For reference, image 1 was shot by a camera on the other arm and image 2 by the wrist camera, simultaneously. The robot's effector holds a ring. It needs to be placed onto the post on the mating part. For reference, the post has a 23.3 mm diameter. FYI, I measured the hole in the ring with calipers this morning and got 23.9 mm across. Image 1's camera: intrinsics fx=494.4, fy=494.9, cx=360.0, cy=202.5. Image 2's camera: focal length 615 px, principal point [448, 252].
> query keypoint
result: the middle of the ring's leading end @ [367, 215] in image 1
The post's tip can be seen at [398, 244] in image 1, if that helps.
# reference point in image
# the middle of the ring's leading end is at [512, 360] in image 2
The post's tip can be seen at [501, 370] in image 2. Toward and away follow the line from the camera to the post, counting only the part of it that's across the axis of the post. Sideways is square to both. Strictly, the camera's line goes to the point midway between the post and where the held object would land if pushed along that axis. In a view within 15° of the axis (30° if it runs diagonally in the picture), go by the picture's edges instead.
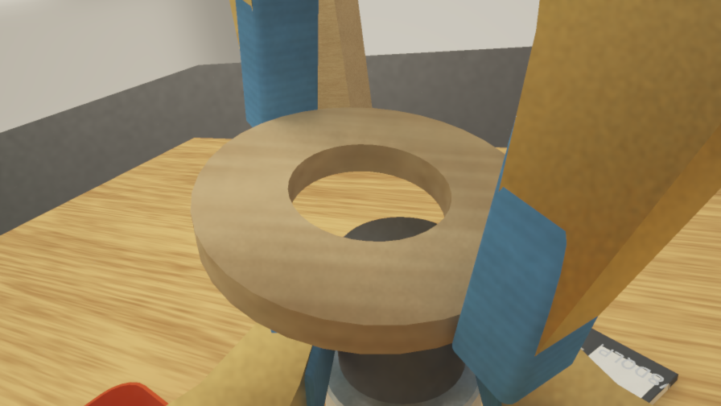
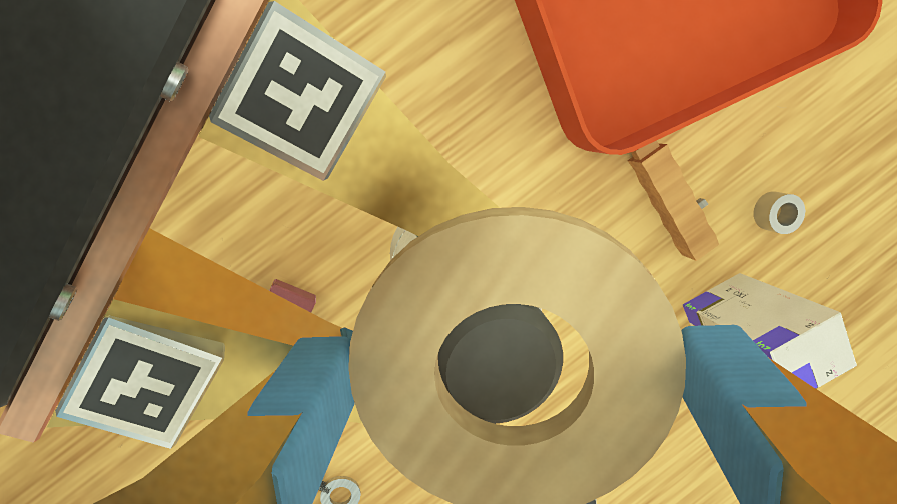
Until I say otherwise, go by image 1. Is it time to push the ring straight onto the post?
No. Tilt the ring's tail end 7 degrees to the left and 11 degrees away from the viewer, pivoting on its leading end. Shift the ring 0.005 m to the right and 0.003 m away from the viewer. Then push it straight on.
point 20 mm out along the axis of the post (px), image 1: [395, 127]
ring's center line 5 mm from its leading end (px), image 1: [369, 188]
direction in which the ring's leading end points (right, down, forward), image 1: [-0.06, 0.79, 0.61]
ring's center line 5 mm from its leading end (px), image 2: [513, 376]
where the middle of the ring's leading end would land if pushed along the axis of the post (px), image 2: [502, 341]
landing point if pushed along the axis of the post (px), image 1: [369, 254]
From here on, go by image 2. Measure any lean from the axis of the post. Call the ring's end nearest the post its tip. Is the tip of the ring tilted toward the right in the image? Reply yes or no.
yes
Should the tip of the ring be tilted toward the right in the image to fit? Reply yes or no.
no
